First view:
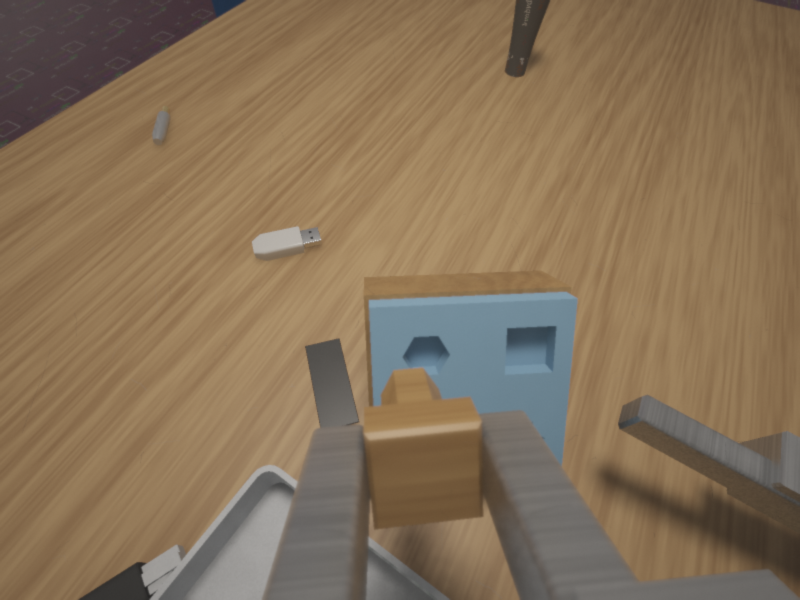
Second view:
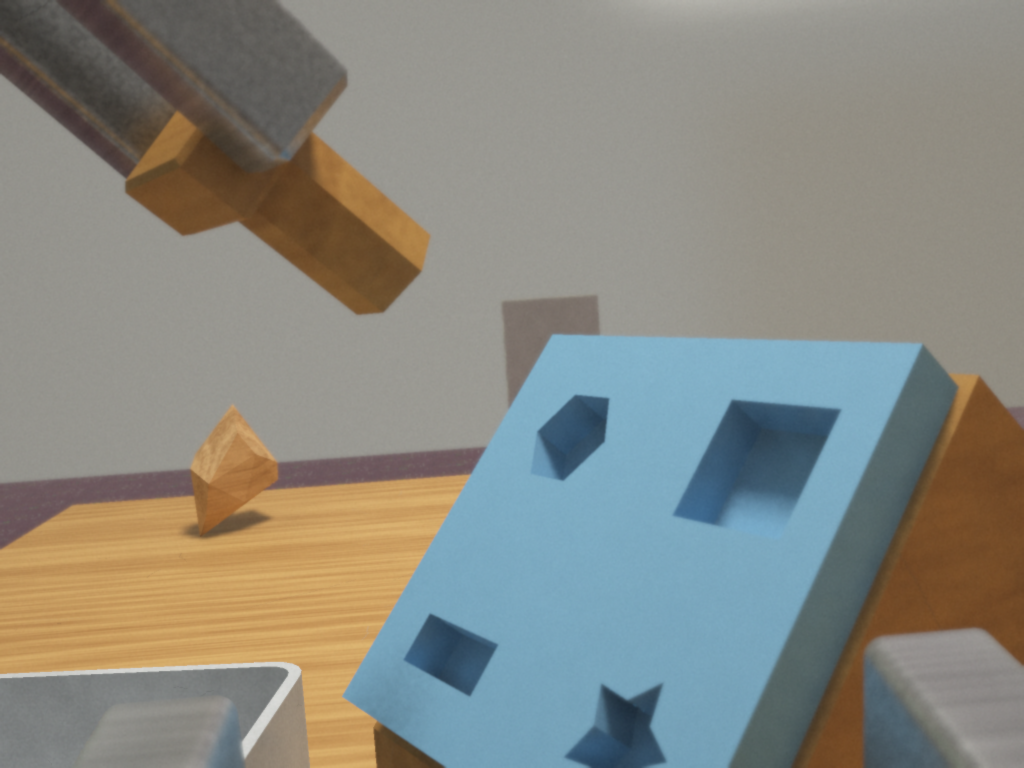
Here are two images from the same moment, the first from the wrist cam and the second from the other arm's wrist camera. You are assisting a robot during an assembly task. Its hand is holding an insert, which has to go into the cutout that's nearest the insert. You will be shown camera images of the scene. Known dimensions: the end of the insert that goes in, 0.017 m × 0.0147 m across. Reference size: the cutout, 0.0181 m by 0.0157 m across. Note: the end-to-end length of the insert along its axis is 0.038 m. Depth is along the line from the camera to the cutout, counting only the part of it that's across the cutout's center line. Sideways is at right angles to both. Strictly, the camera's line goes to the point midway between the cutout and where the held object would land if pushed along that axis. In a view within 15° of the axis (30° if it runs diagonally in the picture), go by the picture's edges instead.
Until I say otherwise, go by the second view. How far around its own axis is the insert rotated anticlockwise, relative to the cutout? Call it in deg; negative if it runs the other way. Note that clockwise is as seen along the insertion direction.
3
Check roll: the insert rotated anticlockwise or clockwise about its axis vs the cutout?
anticlockwise
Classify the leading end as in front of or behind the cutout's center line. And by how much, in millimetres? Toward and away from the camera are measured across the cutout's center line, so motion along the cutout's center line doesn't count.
10.7 mm behind
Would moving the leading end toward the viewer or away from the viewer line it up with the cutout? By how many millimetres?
10.7 mm toward
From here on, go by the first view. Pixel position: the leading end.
(409, 391)
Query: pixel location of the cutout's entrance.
(426, 355)
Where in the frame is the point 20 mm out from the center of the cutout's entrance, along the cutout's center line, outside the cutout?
(434, 379)
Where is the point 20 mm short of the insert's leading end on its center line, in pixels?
(417, 430)
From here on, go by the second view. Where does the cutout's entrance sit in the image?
(569, 436)
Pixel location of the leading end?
(393, 275)
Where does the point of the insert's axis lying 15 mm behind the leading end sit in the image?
(320, 214)
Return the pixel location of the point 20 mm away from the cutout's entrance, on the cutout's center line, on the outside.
(486, 366)
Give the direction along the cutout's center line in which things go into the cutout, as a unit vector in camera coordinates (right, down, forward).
[0.67, 0.56, 0.49]
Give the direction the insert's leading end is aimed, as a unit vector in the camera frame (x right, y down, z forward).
[0.67, 0.56, 0.49]
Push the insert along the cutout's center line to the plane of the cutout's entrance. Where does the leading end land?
(549, 406)
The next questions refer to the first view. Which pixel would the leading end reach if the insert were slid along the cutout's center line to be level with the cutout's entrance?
(400, 344)
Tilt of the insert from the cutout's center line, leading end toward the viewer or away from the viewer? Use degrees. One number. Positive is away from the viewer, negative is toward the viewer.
0
